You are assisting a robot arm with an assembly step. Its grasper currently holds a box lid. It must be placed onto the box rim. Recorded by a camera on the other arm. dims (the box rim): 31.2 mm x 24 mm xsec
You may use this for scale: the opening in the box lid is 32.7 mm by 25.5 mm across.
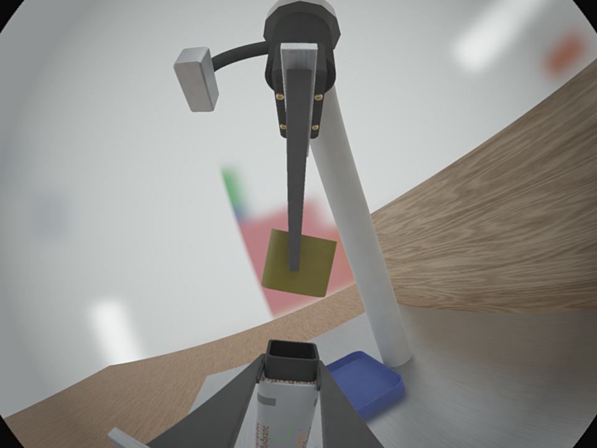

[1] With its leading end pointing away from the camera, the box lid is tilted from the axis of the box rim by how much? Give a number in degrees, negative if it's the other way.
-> +1
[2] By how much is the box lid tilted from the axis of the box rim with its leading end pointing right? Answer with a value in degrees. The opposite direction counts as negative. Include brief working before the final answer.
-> Leading end at (292, 286)
20 mm back along its center line: (299, 252)
If it were straight, that would be at (296, 251)
The difference has a component of 3.3 px right
At about 1.81 px/mm, that's 3.3 / 1.81 = 1.8 mm
Its rear end leans asin(1.8 / 20) = 5° that way, so its leading end points left
Answer: -5
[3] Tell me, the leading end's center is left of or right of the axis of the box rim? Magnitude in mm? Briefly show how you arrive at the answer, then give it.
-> Leading end at (292, 286), box rim at (292, 349)
Gap along the axis ≈ 41.0 mm
Pushed straight on, it lands at (285, 350)
Its miss has a component of 7.2 px left
Scale that way ≈ 1.66 px/mm
Offset = 7.2 / 1.66 = 4.3 mm
Answer: 4.3 mm left
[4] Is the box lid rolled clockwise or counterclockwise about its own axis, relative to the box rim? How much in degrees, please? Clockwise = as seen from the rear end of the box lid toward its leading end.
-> 4° counterclockwise
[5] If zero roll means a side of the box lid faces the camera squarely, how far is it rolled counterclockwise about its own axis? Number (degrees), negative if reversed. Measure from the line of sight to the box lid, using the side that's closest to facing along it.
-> +6
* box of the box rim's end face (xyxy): [265, 338, 320, 360]
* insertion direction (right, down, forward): [-0.11, 0.99, -0.07]
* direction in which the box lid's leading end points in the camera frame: [-0.20, 0.98, -0.04]
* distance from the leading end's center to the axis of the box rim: 4.9 mm
